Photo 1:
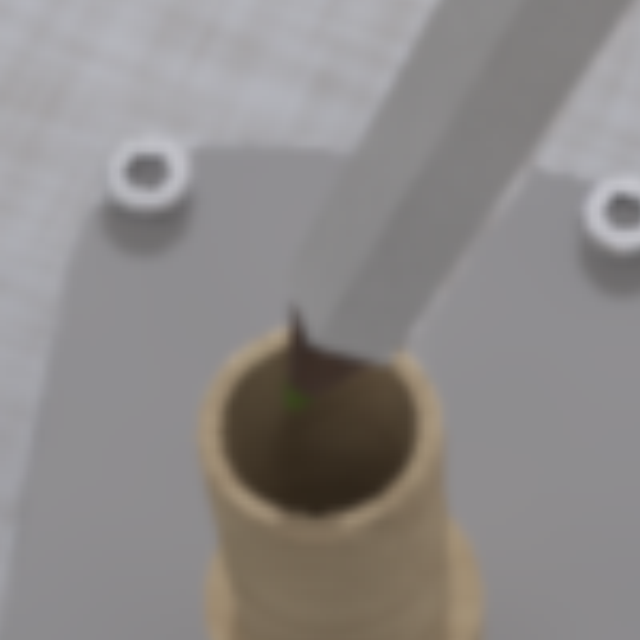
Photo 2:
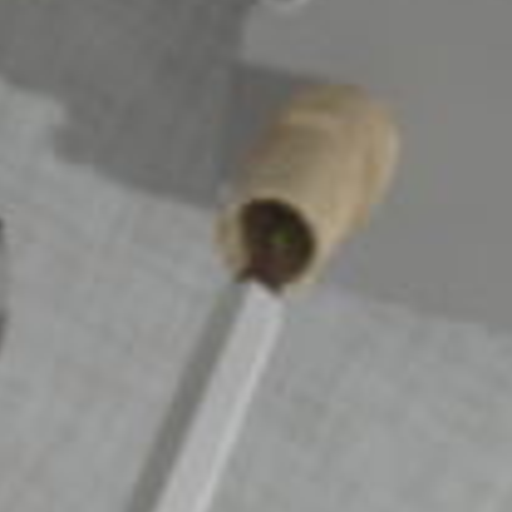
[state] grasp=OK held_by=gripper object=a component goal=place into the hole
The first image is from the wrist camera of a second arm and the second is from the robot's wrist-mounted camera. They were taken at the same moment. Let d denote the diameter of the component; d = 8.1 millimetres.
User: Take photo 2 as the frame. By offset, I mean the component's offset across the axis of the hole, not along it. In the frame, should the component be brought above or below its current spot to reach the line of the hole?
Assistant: Below

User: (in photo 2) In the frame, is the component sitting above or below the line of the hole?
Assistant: Above

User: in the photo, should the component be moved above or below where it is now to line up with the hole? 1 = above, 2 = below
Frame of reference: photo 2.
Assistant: 2

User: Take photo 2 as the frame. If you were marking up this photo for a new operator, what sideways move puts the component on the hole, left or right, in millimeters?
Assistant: Left, 1.5 mm

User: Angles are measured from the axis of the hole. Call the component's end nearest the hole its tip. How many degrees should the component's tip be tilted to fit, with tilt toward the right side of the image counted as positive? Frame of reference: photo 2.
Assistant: -2°

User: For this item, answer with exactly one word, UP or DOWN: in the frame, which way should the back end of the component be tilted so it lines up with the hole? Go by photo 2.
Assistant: UP

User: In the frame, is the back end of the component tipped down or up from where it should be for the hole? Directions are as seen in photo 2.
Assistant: down

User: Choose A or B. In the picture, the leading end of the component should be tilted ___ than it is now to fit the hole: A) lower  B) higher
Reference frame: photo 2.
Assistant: A
